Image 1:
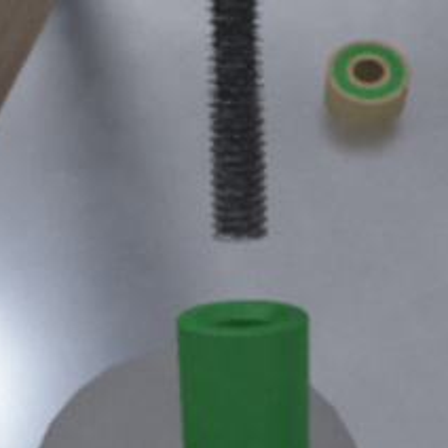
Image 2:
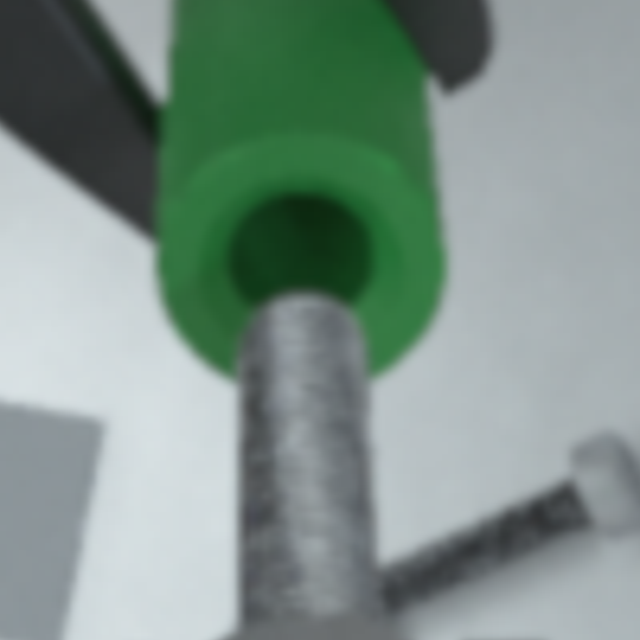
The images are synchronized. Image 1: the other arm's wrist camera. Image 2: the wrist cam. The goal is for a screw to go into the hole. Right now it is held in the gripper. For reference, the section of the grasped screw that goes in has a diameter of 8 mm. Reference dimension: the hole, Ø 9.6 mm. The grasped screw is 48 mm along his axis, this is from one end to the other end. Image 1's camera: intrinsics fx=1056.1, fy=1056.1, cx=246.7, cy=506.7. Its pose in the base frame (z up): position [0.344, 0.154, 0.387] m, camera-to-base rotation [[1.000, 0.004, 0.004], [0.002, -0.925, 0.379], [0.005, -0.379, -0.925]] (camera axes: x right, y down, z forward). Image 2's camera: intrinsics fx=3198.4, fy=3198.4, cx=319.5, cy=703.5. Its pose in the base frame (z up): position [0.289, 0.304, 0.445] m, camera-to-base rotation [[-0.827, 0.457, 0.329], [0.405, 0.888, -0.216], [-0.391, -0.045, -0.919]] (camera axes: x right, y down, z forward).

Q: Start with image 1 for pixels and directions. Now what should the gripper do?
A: It's lined up and straight, so slide it straight in.
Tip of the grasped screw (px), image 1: (240, 237)
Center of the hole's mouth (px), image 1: (242, 314)
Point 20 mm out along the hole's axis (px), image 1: (238, 165)
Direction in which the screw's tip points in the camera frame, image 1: [0.02, 0.91, 0.42]
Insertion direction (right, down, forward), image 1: [0.02, 0.91, 0.42]
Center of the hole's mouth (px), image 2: (301, 272)
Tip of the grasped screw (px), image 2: (303, 351)
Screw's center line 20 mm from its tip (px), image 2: (307, 519)
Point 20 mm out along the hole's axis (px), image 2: (304, 425)
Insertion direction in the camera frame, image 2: [-0.02, -0.56, 0.83]
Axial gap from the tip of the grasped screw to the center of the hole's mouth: 10.7 mm
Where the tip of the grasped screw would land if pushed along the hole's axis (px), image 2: (301, 272)
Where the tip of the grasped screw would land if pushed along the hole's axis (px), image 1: (242, 314)
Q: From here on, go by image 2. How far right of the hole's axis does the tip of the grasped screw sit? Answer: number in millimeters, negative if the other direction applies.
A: 0.0
